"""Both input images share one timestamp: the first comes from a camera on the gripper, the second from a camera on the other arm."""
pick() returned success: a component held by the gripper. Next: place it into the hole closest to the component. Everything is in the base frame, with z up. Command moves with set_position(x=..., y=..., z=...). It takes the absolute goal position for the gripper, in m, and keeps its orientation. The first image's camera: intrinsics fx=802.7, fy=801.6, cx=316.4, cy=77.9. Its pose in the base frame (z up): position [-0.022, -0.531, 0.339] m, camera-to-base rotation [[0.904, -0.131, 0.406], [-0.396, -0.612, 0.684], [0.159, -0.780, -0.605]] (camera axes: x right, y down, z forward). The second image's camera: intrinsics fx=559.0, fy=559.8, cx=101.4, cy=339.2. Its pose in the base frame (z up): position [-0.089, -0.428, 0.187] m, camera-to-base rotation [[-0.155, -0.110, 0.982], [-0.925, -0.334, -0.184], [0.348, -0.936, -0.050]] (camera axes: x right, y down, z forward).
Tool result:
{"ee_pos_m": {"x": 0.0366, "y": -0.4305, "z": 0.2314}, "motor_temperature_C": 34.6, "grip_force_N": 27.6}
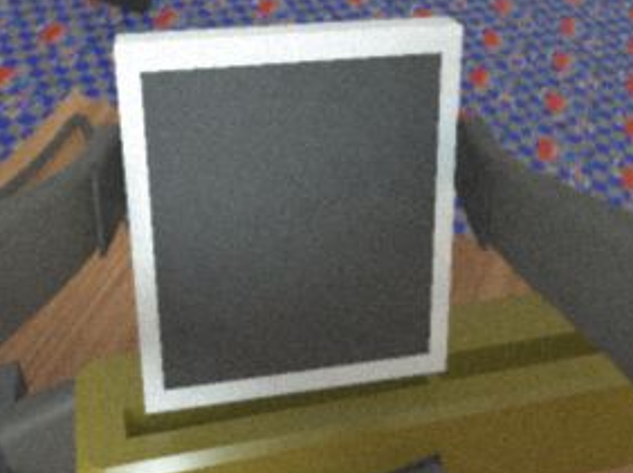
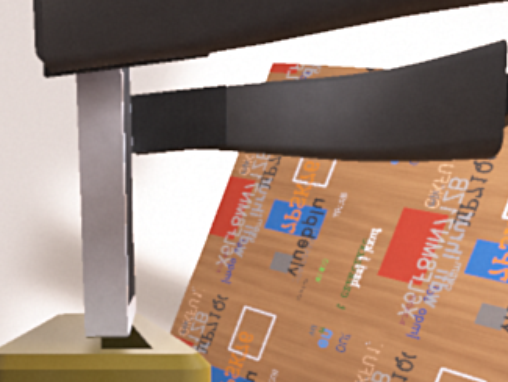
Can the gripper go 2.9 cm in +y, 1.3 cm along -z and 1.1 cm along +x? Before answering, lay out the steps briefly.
Now at {"x": 0.0366, "y": -0.4305, "z": 0.2314}
Move by {"x": 0.0110, "y": 0.0290, "z": -0.0130}
x: 0.0366 + 0.0110 = 0.0476
y: -0.4305 + 0.0290 = -0.4015
z: 0.2314 - 0.0130 = 0.2184
Final answer: set_position(x=0.0476, y=-0.4015, z=0.2184)

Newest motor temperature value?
34.6 C
